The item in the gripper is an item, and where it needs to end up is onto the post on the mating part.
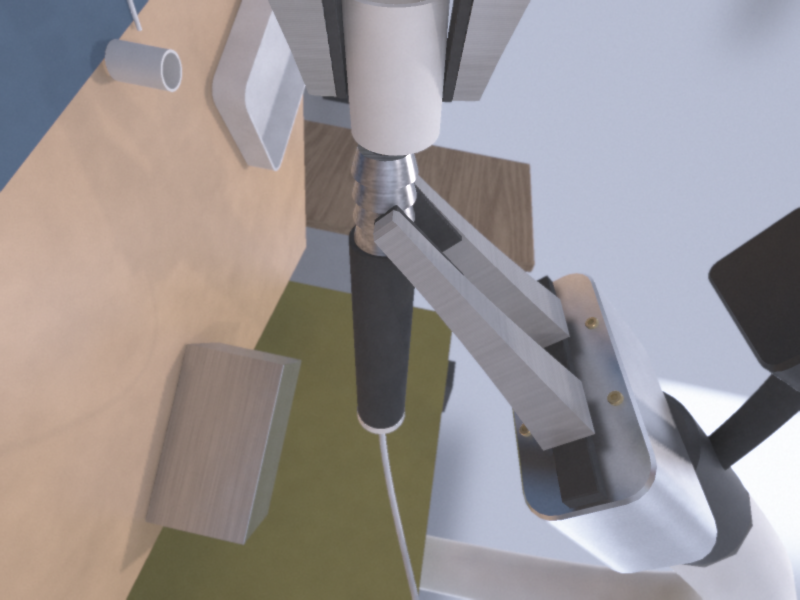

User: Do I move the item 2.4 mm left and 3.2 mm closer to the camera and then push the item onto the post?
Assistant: No. That move goes the wrong way. Swing the item's tail end 4° farther from the camera, pivoting on its leading end. Move the item 2.4 mm left and 3.2 mm farther from the camera. Then slide it straight on.

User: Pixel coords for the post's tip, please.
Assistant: [385, 146]

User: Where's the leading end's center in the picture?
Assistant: [395, 130]

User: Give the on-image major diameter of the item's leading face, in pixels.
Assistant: 88

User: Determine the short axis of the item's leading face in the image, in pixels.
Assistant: 50

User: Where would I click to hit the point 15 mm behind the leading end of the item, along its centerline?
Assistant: [395, 66]

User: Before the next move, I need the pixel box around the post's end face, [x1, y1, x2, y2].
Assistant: [357, 132, 412, 161]

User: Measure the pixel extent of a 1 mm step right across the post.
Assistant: 4.0

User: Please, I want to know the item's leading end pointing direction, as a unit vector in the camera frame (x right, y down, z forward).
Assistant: [-0.01, 0.62, 0.78]

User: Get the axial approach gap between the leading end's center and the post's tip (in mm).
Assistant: 6.1

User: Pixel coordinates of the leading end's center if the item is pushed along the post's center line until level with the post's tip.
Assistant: [394, 153]
